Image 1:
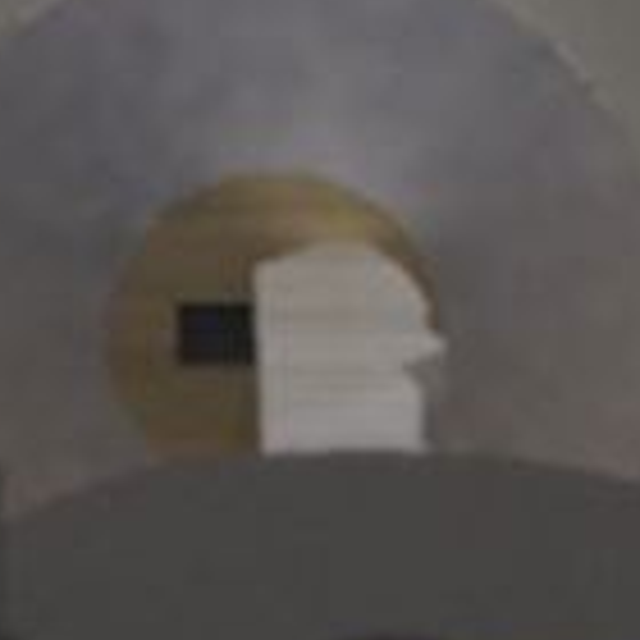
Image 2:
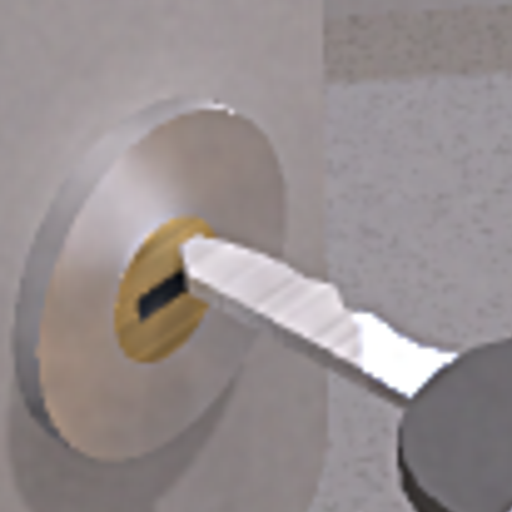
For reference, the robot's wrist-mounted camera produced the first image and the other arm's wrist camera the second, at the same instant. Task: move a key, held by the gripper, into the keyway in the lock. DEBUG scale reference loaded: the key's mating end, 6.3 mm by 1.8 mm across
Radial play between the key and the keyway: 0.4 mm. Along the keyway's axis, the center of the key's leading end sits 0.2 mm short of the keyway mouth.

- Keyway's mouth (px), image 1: (272, 335)
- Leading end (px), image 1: (342, 269)
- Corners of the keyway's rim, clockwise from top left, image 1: (176, 301), (369, 301), (368, 368), (175, 368)
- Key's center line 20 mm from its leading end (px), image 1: (361, 436)
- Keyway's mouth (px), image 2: (167, 290)
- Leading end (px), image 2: (188, 250)
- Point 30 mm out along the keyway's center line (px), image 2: (463, 435)
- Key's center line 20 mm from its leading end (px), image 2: (379, 352)
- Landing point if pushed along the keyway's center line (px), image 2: (186, 249)
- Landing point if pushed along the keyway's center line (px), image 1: (341, 268)
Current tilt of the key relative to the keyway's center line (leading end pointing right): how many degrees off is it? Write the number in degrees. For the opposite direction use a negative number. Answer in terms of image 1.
1
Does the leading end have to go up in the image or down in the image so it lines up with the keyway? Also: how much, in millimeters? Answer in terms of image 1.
3 mm down
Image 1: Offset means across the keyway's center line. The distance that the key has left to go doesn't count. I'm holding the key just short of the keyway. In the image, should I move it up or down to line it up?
down
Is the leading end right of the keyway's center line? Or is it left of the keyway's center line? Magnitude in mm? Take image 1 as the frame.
2 mm right
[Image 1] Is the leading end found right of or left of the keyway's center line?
Right
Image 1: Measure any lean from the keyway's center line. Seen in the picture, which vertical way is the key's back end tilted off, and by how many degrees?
Down, 2°
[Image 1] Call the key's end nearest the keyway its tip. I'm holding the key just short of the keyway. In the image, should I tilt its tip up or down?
Down
